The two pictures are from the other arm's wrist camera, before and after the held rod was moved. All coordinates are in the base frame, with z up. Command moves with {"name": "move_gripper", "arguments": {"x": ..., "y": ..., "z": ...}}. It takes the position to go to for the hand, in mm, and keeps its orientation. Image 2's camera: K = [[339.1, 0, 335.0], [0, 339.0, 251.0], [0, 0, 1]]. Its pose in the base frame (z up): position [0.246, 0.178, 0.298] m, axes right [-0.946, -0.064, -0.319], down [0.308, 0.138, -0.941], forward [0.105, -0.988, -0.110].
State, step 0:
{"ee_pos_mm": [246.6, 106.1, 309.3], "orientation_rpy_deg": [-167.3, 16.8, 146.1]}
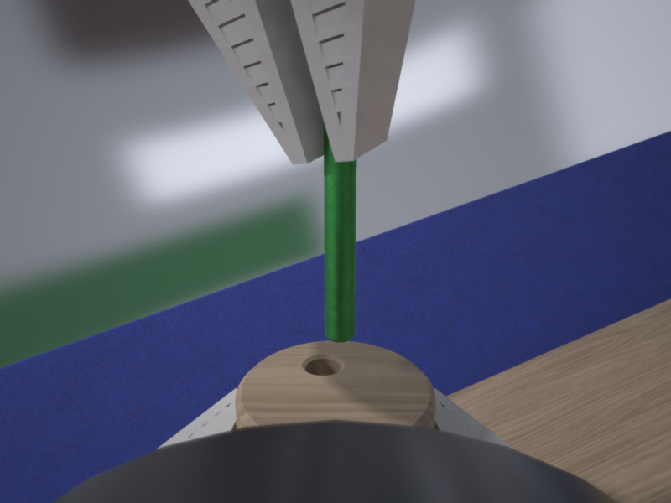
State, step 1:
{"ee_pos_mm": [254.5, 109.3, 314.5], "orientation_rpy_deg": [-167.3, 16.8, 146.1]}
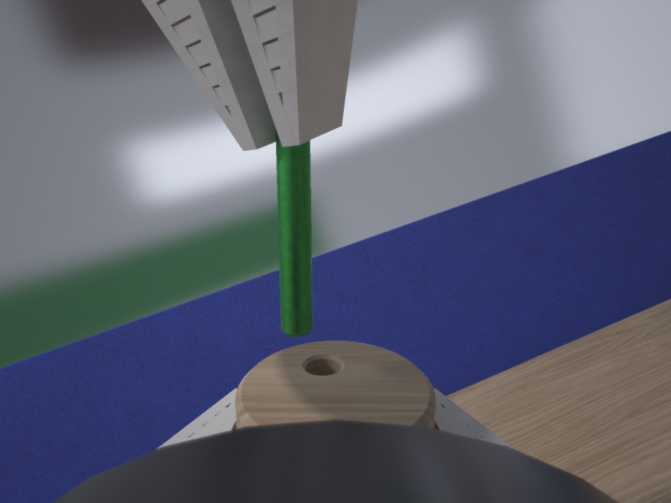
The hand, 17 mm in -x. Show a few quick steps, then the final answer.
Now at [254.5, 109.3, 314.5]
Move by [-17.0, 0.0, 0.0]
x: 254.5 - 17.0 = 237.5
y: 109.3 + 0.0 = 109.3
z: 314.5 + 0.0 = 314.5
Final answer: {"name": "move_gripper", "arguments": {"x": 237.5, "y": 109.3, "z": 314.5}}
